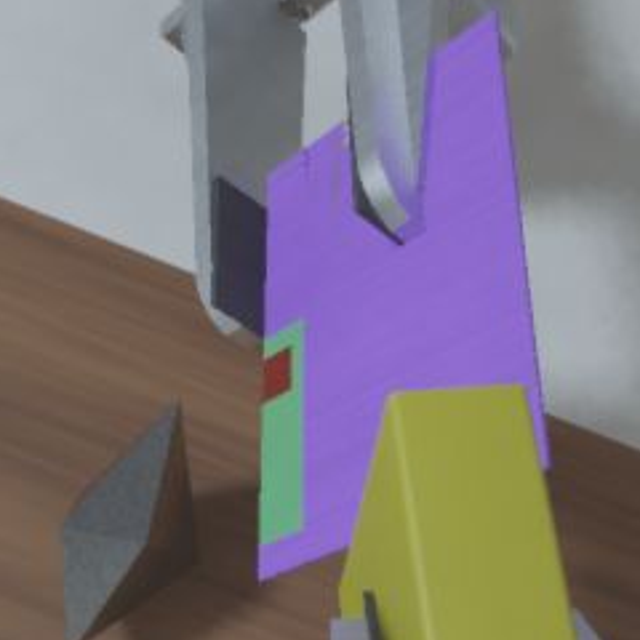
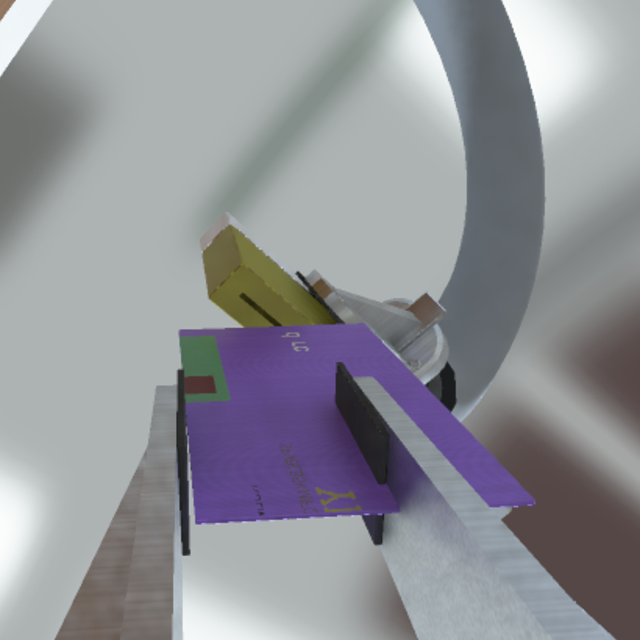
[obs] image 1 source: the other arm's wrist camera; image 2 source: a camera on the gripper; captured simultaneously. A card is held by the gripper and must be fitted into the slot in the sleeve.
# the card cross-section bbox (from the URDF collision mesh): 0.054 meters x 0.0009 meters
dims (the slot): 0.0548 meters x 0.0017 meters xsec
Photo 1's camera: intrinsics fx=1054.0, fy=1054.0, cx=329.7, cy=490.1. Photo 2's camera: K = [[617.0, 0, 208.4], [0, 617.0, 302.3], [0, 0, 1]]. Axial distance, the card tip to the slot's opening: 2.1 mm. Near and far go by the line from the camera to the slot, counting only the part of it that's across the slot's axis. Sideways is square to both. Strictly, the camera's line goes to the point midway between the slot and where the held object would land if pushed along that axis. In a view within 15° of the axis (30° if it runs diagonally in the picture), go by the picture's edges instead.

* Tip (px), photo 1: [389, 531]
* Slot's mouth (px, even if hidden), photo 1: [411, 508]
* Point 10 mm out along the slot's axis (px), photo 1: [401, 439]
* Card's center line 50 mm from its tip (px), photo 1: [379, 256]
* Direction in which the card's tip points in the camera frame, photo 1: [0.01, 0.89, -0.46]
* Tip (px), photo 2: [272, 327]
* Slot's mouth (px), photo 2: [306, 349]
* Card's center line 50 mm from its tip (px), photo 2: [313, 407]
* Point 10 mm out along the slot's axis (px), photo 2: [313, 366]
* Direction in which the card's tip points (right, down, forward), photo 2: [-0.08, -0.30, 0.95]
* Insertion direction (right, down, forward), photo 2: [-0.06, -0.42, 0.91]
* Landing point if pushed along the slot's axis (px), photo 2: [271, 324]
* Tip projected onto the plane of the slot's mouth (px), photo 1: [391, 545]
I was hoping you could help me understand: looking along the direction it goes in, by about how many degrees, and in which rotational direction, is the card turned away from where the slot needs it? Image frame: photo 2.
42.9° counterclockwise
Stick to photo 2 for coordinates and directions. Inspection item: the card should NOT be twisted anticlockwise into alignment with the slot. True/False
True
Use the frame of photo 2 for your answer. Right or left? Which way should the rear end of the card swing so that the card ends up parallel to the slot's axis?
Left
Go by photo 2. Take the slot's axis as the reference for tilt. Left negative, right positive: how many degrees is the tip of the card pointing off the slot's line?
-3.5°
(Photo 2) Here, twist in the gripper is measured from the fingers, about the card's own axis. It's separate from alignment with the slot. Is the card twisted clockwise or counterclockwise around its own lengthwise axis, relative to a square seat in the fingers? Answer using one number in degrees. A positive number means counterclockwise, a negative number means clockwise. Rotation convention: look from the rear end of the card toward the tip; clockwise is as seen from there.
-1.0
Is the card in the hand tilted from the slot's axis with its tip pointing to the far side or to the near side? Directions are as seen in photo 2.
Far side
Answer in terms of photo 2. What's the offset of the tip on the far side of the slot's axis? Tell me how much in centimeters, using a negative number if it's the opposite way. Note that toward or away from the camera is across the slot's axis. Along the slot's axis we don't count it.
-1.22
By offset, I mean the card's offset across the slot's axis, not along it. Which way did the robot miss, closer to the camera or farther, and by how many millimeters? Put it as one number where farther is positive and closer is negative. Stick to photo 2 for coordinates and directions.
-12.2 mm
